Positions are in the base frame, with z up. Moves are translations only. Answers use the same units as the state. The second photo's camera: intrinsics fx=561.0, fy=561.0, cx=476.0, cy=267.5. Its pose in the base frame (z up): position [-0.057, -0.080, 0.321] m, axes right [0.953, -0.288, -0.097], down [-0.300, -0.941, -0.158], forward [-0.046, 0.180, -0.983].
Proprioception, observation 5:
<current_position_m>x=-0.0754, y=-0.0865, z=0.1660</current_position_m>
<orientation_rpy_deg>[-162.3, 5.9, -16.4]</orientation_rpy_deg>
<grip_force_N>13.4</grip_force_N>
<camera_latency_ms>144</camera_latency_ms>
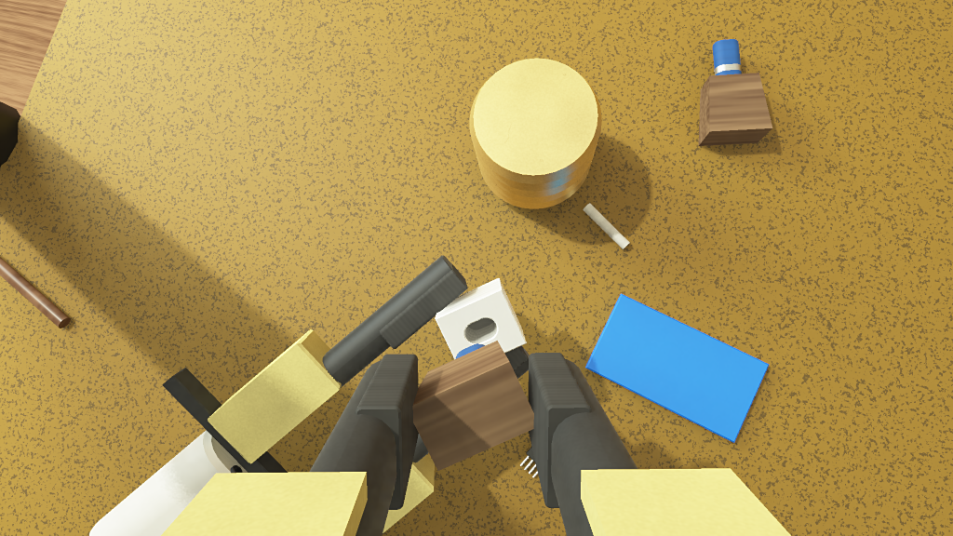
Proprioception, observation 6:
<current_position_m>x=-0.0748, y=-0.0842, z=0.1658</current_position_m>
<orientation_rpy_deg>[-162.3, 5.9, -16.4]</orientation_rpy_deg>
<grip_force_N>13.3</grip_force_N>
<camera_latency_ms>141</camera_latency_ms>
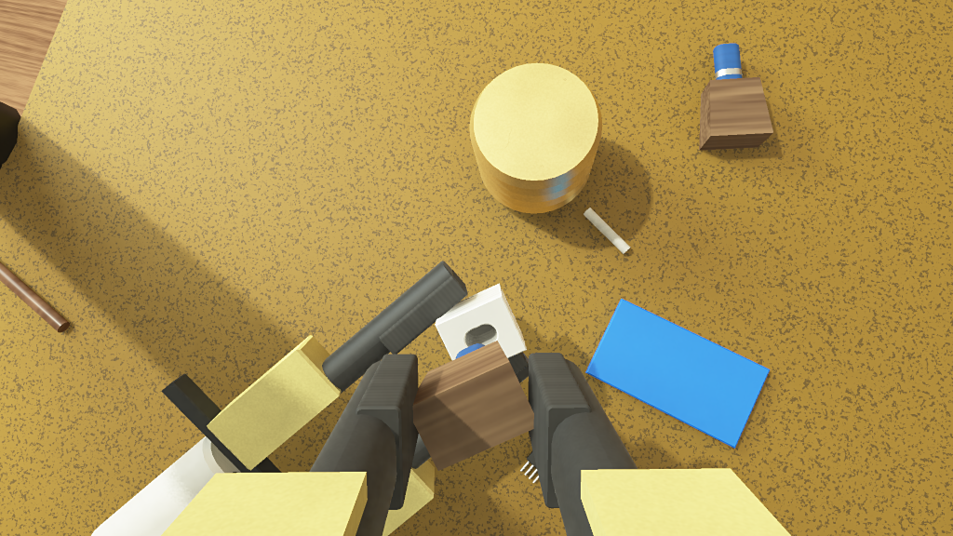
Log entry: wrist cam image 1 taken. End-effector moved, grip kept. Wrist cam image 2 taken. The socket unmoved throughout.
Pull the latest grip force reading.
13.3 N
